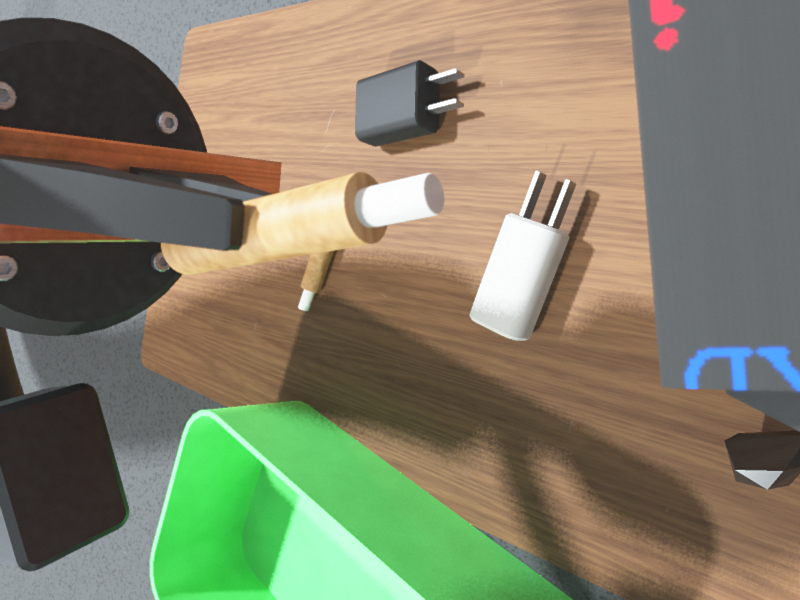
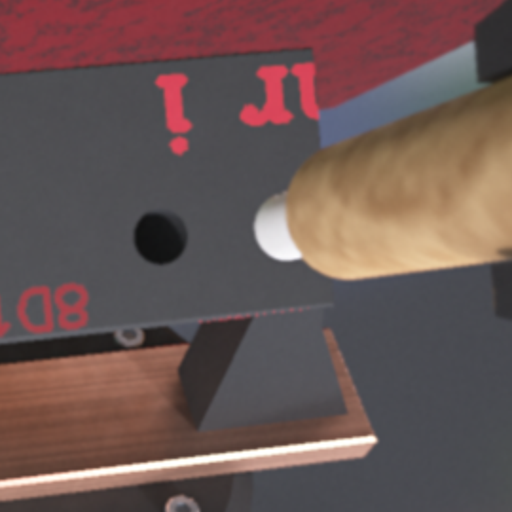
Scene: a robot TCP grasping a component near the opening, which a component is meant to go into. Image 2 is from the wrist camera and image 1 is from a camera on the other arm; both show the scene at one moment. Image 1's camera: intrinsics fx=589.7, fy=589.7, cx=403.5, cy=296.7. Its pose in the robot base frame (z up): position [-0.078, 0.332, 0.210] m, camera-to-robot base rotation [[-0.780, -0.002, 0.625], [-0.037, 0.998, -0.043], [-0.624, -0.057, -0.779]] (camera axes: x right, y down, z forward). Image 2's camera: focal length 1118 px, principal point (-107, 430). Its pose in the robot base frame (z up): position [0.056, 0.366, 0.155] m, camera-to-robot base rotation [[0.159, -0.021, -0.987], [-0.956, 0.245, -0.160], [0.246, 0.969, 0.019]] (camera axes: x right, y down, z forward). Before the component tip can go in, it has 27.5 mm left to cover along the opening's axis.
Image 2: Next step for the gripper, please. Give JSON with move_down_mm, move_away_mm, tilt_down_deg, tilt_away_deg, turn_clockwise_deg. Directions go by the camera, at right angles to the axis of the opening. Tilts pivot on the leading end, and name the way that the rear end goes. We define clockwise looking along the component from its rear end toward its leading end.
{"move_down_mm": -2.8, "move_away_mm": -0.4, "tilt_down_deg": -1, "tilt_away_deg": 1, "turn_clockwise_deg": 0}
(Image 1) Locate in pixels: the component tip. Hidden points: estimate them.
(434, 193)
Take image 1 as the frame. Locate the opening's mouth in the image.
(662, 163)
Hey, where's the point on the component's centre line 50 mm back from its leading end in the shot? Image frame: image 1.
(196, 244)
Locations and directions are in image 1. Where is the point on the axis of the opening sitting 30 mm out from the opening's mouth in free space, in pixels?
(430, 205)
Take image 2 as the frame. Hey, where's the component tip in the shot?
(285, 226)
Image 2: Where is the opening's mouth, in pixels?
(160, 236)
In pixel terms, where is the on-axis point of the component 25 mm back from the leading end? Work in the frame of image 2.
(458, 183)
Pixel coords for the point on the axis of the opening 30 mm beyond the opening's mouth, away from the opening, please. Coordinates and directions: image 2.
(284, 191)
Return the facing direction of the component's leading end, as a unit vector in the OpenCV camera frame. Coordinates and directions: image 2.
[-0.09, -0.07, 0.99]
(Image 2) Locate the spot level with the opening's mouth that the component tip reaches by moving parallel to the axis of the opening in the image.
(171, 260)
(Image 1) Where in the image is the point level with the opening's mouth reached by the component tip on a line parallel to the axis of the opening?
(655, 150)
